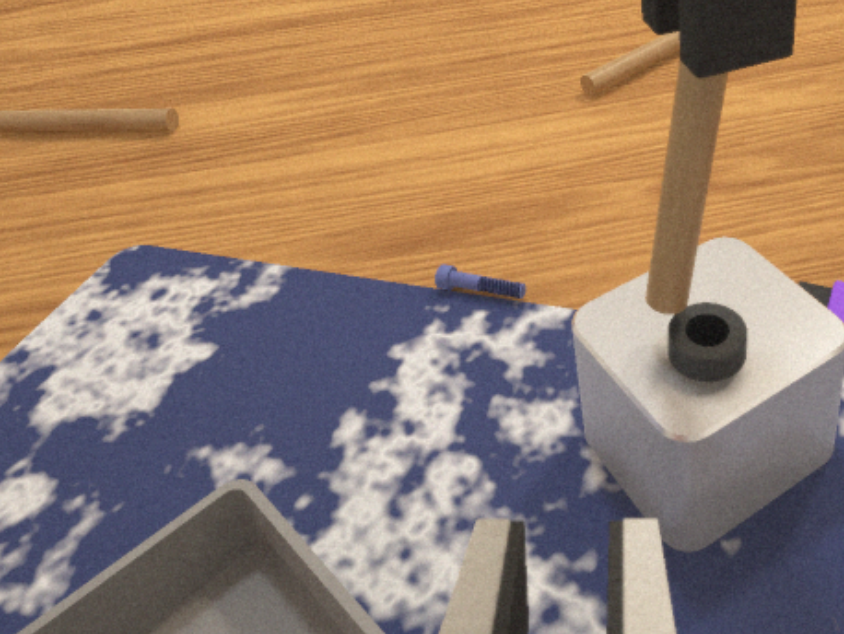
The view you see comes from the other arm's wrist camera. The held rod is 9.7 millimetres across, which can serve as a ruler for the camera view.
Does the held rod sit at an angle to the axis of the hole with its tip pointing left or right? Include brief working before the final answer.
Tip at (666, 299)
50 mm back along its center line: (697, 105)
If it were straight, that would be at (660, 114)
The difference has a component of 36.8 px right
At about 5.11 px/mm, that's 36.8 / 5.11 = 7.2 mm
Its upper end leans asin(7.2 / 50) = 8° that way, so its tip points left
So: left
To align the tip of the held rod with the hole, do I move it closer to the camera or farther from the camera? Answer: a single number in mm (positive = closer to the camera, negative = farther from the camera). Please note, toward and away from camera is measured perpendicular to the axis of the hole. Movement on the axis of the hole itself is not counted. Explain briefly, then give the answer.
Tip at (666, 299), hole at (707, 329)
Gap along the axis ≈ 5.0 mm
Pushed straight in, it lands at (667, 315)
Its miss has a component of 14.2 px farther from the camera
Scale that way ≈ 3.25 px/mm
Offset = 14.2 / 3.25 = 4.4 mm
So: 4.4
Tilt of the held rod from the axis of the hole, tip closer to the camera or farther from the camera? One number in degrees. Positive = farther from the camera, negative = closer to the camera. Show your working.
If it were straight, the held rod would be seen about 45° from end-on
It's seen about 50° from end-on
Its upper end leans 50 - 45 = 5° farther from the camera, so its tip points closer to the camera
So: -5
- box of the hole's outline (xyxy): [685, 313, 729, 346]
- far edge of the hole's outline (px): (706, 313)
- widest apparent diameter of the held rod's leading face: 43 px
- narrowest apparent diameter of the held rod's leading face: 28 px
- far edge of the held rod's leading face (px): (666, 286)
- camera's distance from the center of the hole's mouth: 20.2 cm
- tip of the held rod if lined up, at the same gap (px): (707, 314)
